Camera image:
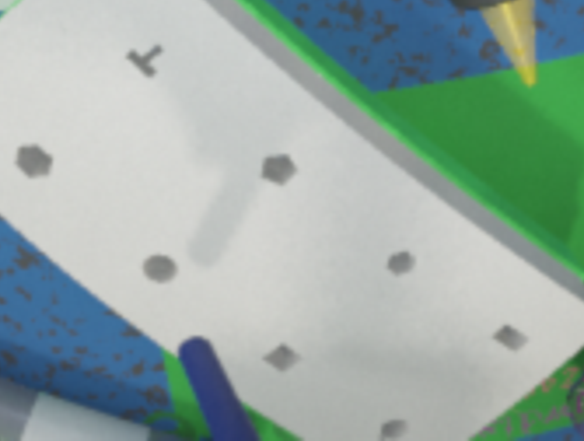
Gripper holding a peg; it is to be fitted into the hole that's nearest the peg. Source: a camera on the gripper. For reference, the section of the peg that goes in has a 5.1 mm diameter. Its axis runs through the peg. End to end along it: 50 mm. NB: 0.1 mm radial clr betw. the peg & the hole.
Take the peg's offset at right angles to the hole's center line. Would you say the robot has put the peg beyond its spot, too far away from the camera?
Yes
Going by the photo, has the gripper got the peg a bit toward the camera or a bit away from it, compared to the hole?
A bit away from the camera, 5.5 mm.
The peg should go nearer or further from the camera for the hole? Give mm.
Nearer, 5.5 mm.
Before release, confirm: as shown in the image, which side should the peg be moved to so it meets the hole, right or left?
Left
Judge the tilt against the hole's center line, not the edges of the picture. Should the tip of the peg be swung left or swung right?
It should be swung right.
